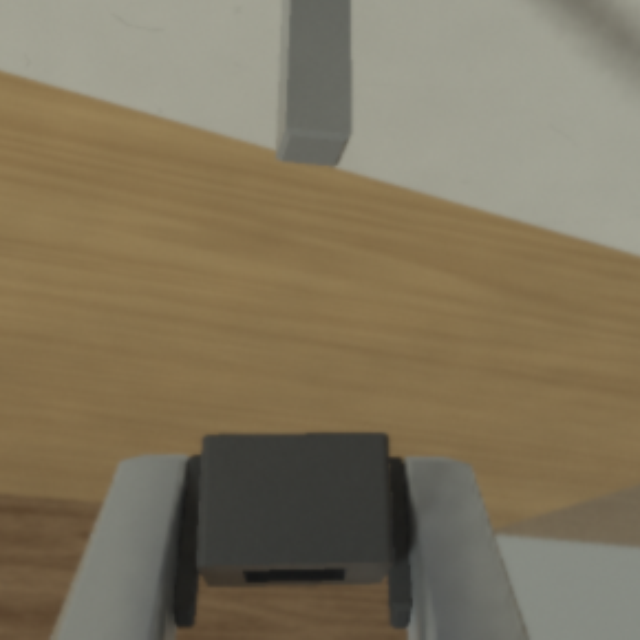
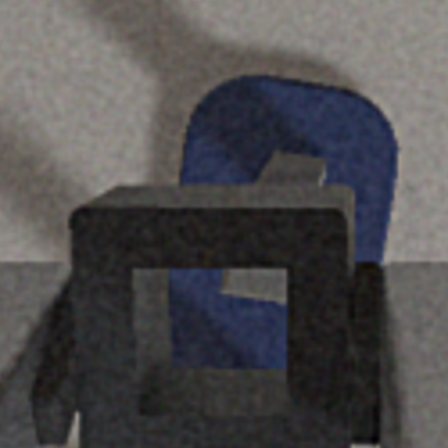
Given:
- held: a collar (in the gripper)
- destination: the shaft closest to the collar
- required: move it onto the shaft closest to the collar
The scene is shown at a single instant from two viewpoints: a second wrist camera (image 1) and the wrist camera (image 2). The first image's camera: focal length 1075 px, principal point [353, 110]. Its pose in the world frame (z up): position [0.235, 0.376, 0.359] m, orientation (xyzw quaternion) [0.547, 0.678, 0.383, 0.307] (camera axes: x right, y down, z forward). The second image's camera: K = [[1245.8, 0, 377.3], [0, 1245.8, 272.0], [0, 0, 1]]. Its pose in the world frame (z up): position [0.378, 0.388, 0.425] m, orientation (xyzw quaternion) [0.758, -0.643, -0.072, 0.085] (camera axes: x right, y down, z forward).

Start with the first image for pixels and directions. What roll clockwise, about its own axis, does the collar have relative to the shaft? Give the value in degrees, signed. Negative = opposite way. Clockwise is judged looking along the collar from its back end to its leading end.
-9
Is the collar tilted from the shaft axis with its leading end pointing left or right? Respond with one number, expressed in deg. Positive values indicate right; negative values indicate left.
-1
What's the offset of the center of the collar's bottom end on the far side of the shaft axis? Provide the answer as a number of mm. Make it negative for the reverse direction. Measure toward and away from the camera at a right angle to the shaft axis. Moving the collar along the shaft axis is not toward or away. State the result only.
4
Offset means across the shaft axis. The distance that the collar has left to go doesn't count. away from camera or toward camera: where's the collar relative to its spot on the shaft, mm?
away from camera, 4 mm
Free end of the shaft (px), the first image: [312, 151]
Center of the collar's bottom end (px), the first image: [295, 452]
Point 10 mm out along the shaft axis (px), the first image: [311, 226]
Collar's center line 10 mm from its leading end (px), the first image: [295, 551]
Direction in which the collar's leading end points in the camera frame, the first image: [-0.02, -0.87, 0.49]
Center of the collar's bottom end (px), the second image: [235, 304]
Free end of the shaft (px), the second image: [261, 264]
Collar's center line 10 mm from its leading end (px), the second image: [216, 335]
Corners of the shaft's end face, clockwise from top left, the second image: [235, 229], [296, 239], [287, 299], [226, 289]
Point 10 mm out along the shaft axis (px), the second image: [252, 286]
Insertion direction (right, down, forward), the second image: [0.00, -0.22, 0.98]
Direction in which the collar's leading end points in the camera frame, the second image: [0.02, -0.20, 0.98]
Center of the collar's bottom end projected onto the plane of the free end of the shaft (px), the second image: [272, 223]
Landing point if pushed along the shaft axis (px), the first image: [302, 168]
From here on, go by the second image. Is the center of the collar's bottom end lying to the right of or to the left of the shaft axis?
Right
